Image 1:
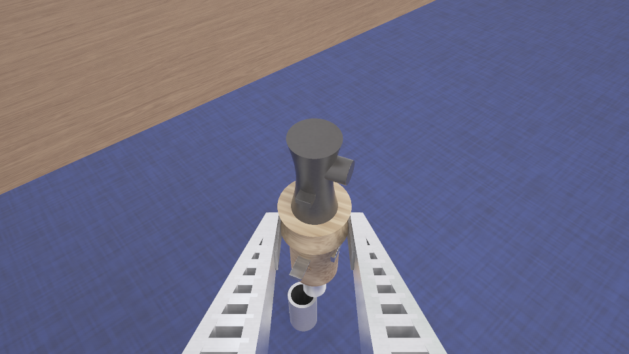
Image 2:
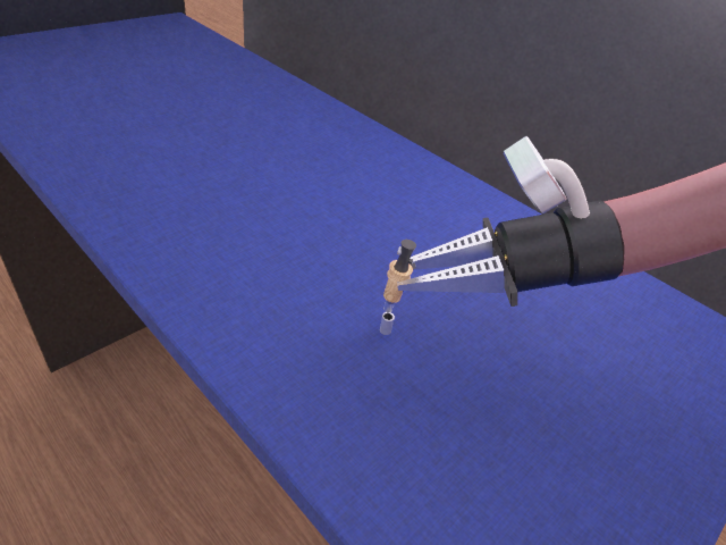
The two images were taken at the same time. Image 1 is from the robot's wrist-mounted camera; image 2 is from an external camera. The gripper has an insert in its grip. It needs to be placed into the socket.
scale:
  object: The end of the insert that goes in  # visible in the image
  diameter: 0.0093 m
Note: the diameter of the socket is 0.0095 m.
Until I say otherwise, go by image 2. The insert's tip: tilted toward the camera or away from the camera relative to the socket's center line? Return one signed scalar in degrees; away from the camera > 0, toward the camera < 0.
-1
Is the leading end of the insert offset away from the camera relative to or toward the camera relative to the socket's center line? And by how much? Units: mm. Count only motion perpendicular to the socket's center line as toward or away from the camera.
Away, 4.6 mm
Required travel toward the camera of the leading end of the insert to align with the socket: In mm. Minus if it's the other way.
4.6
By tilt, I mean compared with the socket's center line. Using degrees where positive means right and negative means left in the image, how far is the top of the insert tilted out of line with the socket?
5°
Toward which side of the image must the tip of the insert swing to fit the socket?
Right
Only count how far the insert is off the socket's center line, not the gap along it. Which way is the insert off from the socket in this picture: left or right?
left
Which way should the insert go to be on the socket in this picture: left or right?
right
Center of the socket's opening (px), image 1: (302, 294)
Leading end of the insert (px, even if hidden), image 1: (314, 286)
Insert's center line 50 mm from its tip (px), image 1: (314, 215)
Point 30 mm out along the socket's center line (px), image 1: (300, 251)
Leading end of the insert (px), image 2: (387, 309)
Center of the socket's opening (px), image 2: (388, 316)
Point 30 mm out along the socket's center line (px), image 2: (392, 294)
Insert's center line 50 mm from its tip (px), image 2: (399, 272)
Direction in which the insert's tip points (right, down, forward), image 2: [-0.19, 0.75, 0.63]
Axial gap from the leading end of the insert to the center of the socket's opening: 4.9 mm
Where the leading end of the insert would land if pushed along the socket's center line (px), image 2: (387, 312)
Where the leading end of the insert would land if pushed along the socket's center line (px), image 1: (314, 292)
